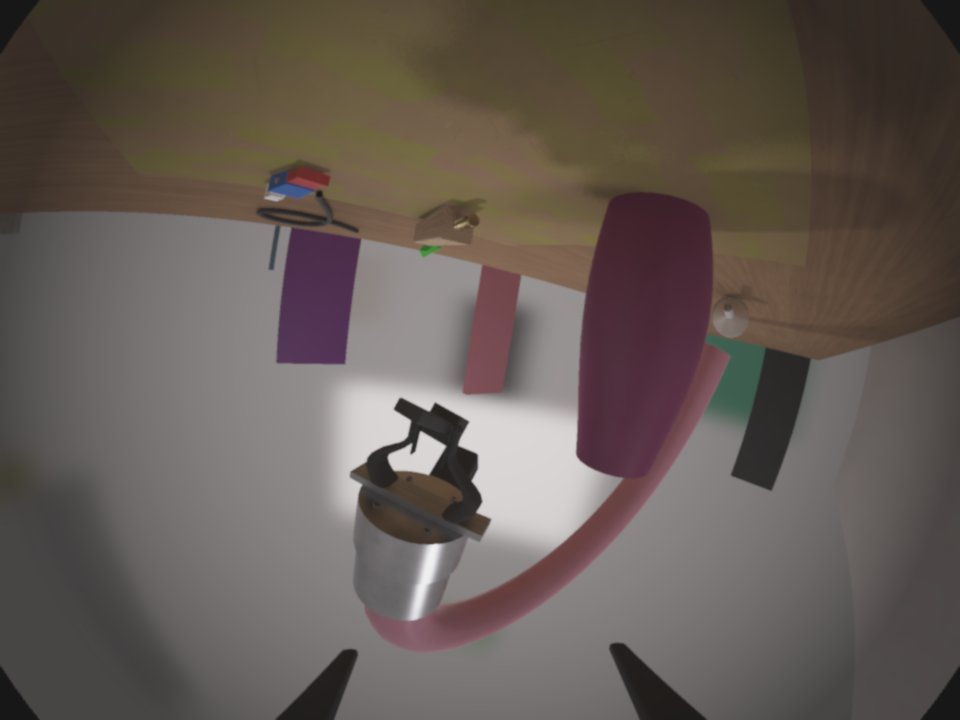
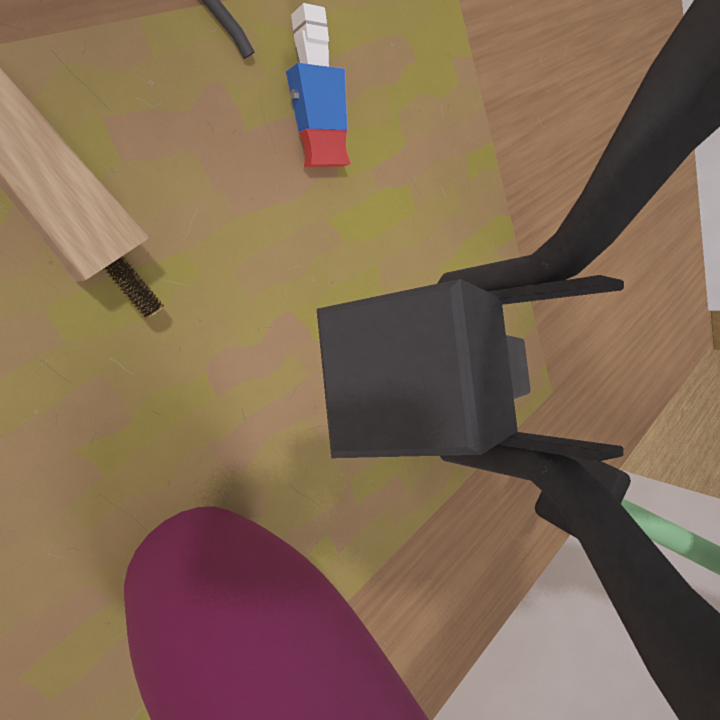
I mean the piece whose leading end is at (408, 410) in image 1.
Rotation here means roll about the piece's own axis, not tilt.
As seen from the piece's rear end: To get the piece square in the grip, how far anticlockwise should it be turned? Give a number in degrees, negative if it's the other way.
-7
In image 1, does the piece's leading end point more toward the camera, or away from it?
Toward
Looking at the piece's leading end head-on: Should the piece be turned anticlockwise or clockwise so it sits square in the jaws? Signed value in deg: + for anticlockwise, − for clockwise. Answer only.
7
